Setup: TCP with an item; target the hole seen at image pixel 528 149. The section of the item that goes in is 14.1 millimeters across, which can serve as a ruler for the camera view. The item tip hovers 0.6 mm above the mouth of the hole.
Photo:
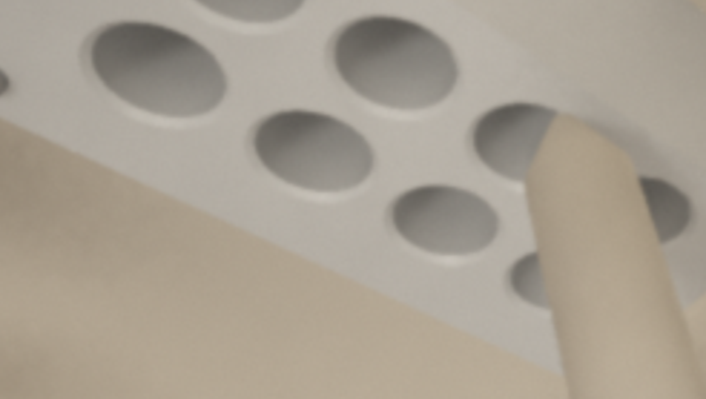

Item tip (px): (564, 123)
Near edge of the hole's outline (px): (533, 109)
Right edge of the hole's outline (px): (582, 157)
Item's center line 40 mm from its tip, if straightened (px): (536, 356)
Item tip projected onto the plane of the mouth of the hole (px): (564, 121)
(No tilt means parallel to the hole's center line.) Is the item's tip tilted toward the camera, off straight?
No.
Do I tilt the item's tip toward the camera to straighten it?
Yes.
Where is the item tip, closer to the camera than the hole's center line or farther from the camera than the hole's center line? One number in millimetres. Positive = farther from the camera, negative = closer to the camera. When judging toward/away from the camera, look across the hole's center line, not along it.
-6.2
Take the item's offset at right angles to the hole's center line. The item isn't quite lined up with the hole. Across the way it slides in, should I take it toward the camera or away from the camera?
away
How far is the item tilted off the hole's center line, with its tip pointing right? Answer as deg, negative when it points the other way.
-13
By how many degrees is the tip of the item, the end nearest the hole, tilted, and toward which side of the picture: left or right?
13° to the left
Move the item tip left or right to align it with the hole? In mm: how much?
Left, 4.3 mm
